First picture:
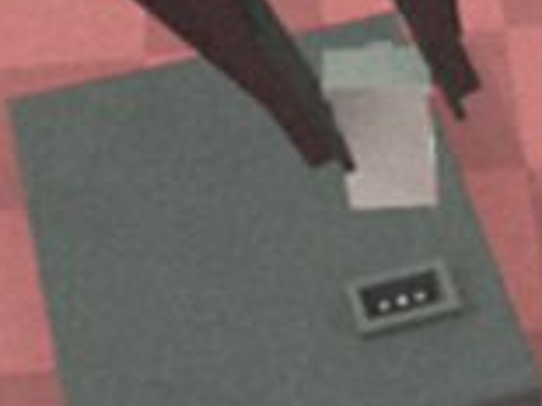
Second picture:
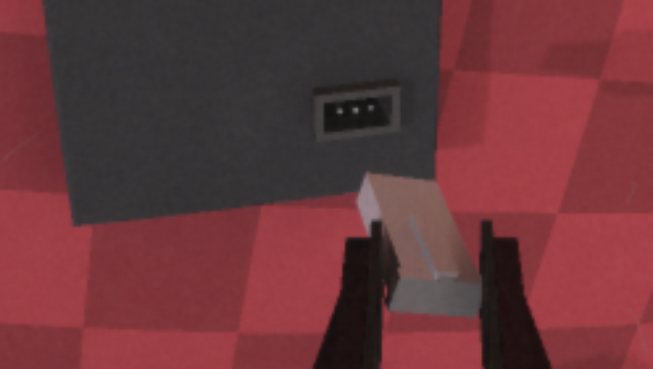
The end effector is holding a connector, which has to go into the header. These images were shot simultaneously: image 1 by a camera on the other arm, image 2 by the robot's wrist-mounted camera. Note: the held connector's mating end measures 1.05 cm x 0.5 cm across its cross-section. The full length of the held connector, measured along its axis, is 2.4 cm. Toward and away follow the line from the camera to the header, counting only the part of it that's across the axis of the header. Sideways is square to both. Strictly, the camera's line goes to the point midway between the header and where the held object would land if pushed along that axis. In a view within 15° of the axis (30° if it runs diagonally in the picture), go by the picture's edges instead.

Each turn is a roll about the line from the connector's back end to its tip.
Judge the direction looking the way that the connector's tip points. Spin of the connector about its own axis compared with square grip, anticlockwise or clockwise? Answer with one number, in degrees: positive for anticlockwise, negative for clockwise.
-18
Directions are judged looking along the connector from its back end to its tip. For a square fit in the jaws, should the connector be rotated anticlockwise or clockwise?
anticlockwise
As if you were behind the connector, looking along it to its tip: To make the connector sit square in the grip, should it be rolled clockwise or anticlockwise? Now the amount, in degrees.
18 degrees anticlockwise
